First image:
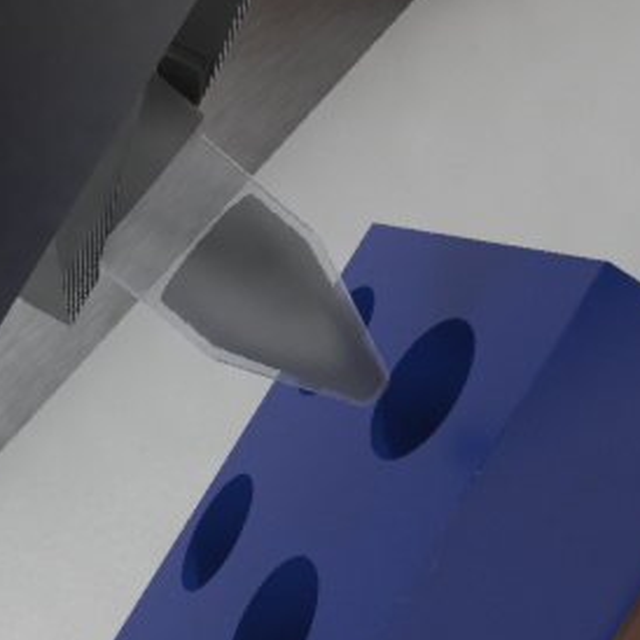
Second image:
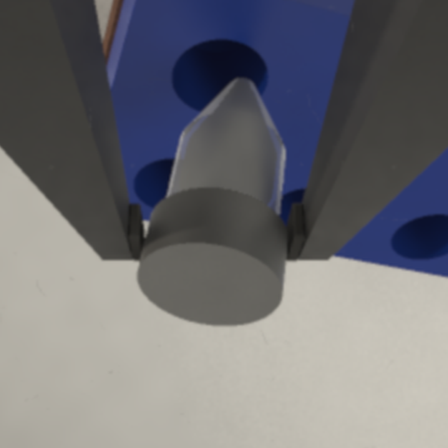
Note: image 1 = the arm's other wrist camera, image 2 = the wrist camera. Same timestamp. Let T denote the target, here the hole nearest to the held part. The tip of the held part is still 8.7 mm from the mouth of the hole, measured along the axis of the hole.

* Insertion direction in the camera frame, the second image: [0.00, -0.80, 0.59]
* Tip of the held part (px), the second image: [242, 87]
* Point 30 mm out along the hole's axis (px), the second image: [221, 156]
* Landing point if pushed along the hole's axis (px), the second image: [241, 66]

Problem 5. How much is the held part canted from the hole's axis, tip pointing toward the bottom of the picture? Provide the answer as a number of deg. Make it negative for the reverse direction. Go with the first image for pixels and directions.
8

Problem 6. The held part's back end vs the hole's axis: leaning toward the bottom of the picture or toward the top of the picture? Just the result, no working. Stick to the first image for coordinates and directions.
Up
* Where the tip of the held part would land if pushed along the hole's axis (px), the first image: [419, 418]
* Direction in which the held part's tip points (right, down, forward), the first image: [0.76, 0.65, 0.03]
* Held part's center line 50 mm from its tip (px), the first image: [140, 191]
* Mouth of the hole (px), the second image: [219, 78]
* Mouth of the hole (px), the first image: [420, 387]
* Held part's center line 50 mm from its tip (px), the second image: [218, 233]
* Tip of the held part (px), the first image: [375, 390]

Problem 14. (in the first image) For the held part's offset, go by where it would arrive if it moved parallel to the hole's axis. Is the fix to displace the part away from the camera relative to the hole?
Yes

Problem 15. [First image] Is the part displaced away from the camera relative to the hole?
No

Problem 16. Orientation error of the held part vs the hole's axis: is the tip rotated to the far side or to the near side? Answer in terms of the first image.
Near side

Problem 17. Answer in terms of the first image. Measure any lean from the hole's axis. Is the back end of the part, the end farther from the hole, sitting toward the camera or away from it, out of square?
Away from it
